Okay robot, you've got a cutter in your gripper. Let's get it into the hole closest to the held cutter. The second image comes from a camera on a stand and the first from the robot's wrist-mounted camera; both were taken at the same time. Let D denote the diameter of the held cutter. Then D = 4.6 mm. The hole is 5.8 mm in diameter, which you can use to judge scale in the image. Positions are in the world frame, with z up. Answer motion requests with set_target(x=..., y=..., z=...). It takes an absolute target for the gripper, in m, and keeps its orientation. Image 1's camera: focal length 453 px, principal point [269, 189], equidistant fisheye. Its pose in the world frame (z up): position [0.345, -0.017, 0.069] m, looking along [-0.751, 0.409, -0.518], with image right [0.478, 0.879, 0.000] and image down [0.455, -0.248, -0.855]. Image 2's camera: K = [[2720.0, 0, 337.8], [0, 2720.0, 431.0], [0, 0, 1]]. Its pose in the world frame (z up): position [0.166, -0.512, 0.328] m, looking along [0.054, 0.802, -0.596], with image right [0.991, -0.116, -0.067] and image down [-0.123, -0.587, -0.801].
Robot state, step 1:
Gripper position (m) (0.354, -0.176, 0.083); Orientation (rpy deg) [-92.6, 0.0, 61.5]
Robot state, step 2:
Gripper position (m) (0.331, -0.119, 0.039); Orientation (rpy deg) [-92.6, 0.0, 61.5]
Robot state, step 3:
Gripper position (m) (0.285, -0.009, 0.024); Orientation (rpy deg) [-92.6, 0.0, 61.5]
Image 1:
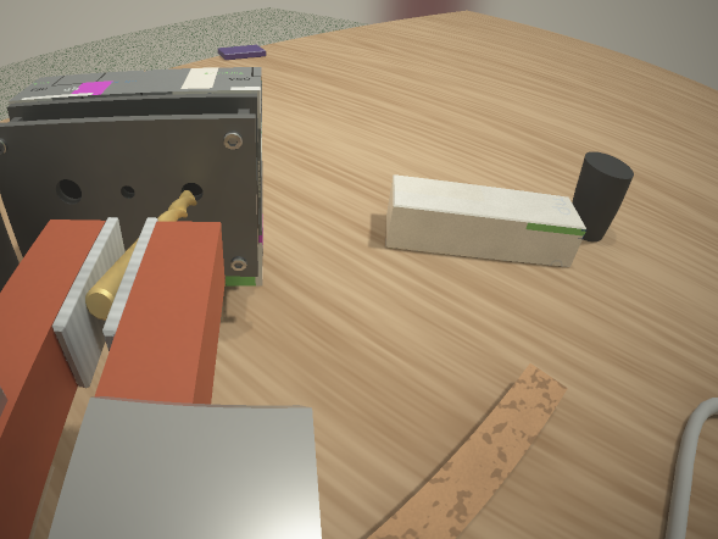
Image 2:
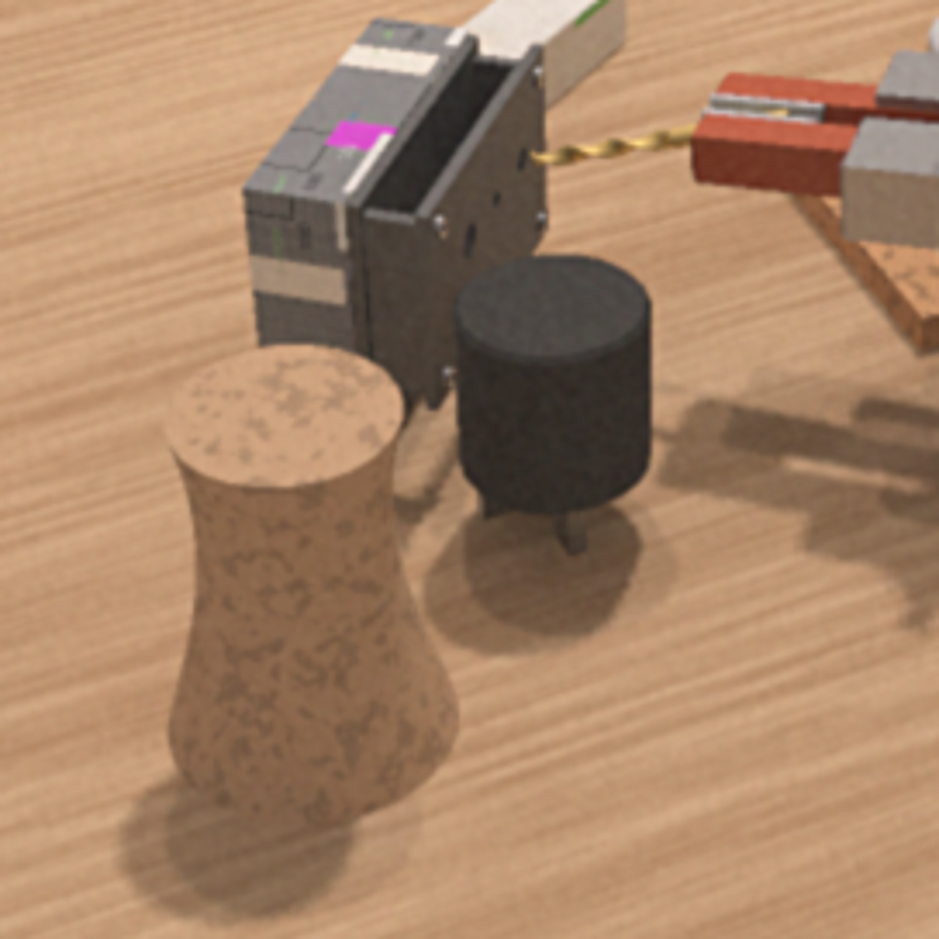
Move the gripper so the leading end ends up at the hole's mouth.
set_target(x=0.282, y=-0.007, z=0.024)

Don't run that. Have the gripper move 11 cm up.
set_target(x=0.285, y=-0.009, z=0.134)

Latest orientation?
[-92.6, 0.0, 61.5]
